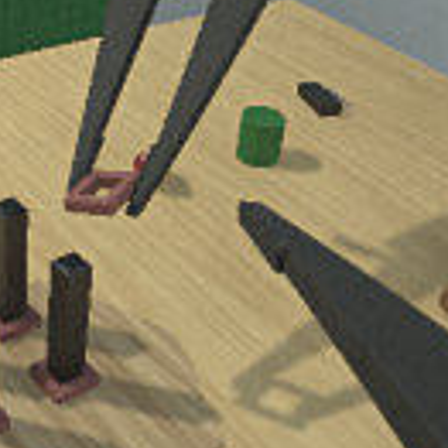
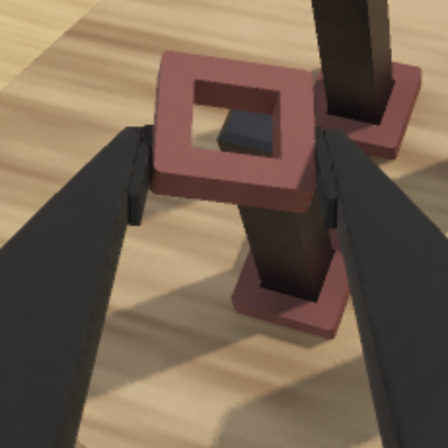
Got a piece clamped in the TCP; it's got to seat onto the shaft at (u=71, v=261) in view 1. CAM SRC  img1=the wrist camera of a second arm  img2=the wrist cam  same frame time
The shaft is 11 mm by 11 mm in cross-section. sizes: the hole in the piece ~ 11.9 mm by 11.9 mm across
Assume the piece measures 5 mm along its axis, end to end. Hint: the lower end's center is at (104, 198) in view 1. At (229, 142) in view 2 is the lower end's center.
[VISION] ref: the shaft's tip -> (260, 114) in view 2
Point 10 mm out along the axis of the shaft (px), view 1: (73, 238)
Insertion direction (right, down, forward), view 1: [0.00, 0.82, 0.57]
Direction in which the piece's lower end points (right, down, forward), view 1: [0.34, 0.83, 0.44]
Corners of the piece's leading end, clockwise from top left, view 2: (157, 74), (303, 94), (307, 215), (148, 194)
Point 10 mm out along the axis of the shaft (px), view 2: (251, 78)
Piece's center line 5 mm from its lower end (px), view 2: (236, 118)
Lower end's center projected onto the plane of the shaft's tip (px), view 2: (249, 208)
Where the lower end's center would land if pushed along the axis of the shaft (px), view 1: (101, 241)
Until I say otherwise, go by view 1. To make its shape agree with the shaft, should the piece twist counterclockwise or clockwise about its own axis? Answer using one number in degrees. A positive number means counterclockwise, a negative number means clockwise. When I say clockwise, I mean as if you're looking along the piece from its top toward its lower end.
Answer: -20
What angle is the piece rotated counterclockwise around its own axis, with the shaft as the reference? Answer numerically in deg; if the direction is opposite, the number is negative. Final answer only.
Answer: 20
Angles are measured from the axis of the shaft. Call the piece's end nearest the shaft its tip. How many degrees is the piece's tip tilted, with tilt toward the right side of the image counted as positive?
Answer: 21°
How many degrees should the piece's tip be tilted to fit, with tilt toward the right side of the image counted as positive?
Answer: -21°
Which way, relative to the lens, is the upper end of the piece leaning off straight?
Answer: Away from the lens
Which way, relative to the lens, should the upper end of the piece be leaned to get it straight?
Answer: Toward the lens
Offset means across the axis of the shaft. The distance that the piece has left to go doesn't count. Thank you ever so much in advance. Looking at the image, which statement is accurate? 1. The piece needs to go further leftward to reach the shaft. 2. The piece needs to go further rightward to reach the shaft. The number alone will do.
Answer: 1
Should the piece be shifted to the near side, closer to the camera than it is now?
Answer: Yes
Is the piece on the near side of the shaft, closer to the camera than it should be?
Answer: No
